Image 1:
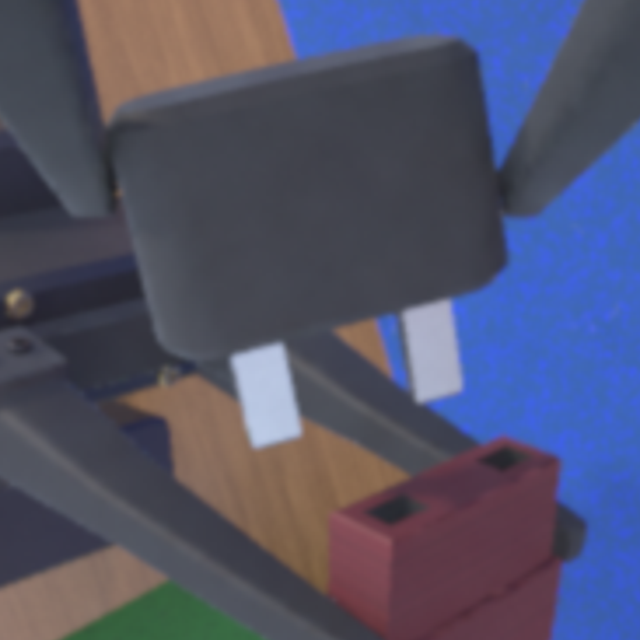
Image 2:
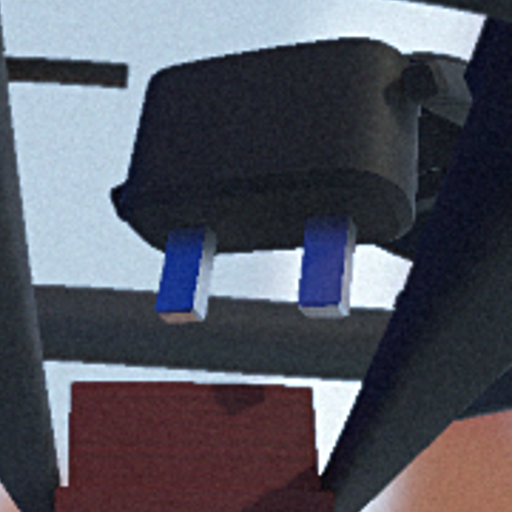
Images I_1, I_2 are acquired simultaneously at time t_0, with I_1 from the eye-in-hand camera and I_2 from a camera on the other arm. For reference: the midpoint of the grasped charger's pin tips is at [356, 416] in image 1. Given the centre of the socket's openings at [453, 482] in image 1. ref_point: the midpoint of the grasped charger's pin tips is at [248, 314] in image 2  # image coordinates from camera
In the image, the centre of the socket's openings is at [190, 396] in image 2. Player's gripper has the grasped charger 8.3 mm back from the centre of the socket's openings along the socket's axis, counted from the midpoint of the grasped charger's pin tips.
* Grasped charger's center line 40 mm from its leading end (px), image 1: [298, 113]
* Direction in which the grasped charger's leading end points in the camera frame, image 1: [0.21, 0.90, 0.38]
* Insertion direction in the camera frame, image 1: [0.02, 0.93, 0.36]
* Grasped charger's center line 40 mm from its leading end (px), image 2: [277, 103]
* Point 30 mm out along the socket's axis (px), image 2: [184, 233]
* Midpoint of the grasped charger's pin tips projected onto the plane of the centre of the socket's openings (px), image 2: [251, 365]
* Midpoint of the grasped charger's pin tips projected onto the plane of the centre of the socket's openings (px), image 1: [355, 473]
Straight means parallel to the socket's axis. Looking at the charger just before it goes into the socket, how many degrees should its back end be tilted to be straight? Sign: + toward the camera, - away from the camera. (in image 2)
-4.2°
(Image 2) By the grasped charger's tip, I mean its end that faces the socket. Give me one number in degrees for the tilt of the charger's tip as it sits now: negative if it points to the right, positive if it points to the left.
+10.3°
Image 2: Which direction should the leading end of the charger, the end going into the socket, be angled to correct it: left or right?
right
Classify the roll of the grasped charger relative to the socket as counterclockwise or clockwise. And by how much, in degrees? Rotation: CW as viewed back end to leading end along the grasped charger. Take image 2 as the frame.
Clockwise, 29.6°
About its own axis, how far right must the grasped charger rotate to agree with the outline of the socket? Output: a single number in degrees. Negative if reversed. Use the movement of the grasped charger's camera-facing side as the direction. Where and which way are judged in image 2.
29.6
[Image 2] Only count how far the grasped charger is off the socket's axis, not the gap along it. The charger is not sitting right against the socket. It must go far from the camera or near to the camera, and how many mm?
Far from the camera, by 9.7 mm.
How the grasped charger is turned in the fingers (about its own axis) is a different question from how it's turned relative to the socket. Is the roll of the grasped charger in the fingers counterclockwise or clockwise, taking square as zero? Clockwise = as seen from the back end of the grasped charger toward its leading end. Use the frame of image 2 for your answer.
Counterclockwise
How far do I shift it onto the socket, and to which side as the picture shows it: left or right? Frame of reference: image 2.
8.9 mm to the left
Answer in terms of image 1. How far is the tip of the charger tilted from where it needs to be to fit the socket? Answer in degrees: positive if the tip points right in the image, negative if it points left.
+10.5°
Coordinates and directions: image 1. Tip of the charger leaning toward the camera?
No
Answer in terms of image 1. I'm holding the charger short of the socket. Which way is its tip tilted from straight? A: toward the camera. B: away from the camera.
B
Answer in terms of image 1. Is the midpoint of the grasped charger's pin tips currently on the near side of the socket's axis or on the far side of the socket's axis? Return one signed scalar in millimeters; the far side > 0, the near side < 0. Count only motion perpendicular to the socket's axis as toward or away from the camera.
1.4
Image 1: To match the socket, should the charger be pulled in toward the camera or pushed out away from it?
Pulled in
